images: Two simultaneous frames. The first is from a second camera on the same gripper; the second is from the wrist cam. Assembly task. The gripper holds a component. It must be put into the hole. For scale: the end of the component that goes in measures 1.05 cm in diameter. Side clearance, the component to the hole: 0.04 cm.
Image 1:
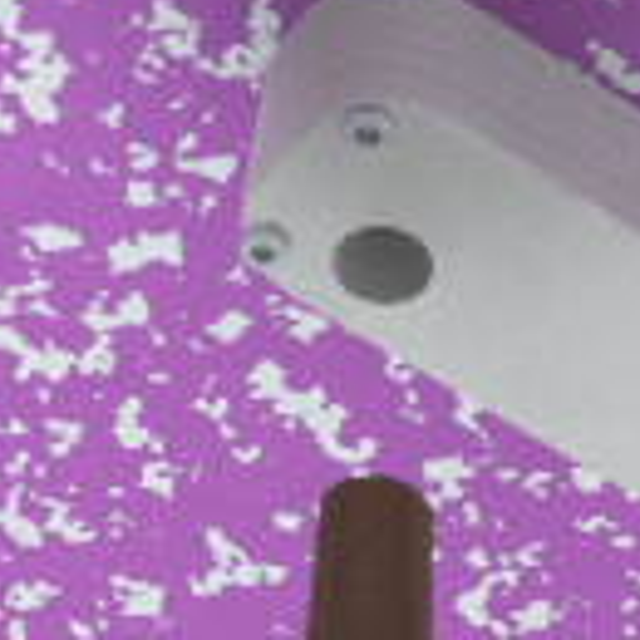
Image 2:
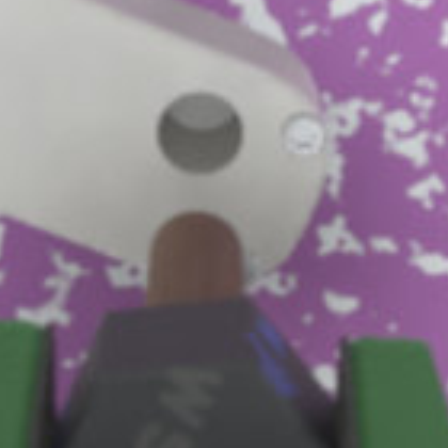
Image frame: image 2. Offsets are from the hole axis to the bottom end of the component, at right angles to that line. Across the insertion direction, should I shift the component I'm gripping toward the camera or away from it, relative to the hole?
I should shift it toward the camera.

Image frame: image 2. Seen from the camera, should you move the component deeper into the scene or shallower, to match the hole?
Shallower
